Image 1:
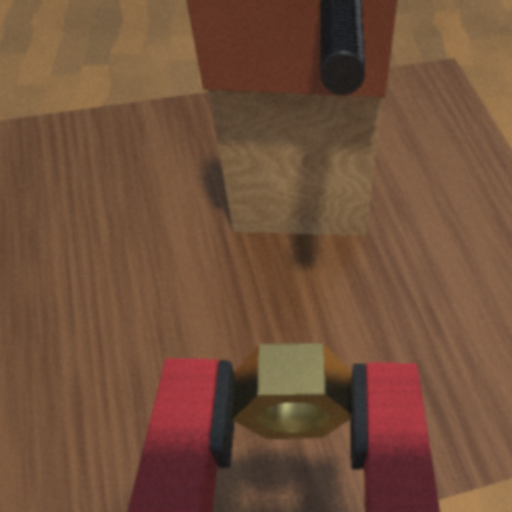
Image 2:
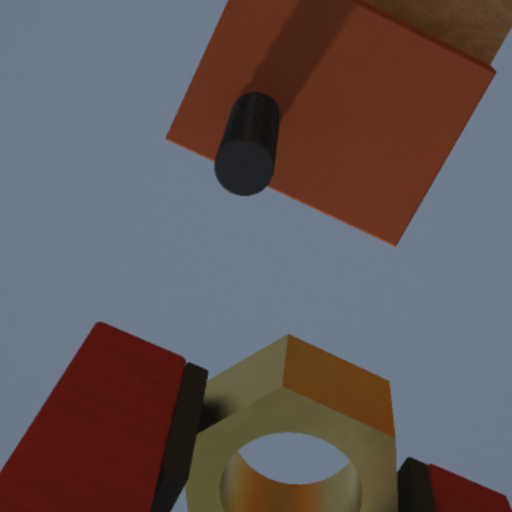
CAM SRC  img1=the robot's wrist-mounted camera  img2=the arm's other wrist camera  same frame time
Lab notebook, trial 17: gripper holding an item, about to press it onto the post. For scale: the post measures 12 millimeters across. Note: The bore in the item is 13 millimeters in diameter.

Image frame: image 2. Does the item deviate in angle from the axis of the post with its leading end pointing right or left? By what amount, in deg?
Right, 2°
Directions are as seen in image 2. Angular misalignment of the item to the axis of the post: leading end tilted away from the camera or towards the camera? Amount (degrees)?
Away, 1°
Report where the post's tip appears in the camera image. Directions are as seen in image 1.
(342, 74)
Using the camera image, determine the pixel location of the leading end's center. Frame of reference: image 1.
(292, 369)
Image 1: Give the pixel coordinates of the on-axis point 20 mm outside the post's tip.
(343, 126)
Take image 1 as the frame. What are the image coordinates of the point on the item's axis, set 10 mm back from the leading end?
(293, 417)
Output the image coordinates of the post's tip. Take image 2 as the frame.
(243, 168)
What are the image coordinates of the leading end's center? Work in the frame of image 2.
(295, 430)
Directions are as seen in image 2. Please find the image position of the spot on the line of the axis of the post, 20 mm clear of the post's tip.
(235, 203)
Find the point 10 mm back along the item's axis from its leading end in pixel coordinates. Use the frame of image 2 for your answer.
(290, 492)
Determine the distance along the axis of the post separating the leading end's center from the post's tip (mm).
85 mm
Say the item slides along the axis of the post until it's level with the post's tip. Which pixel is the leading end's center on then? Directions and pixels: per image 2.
(301, 174)
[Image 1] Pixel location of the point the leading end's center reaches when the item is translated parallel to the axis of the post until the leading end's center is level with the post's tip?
(302, 87)
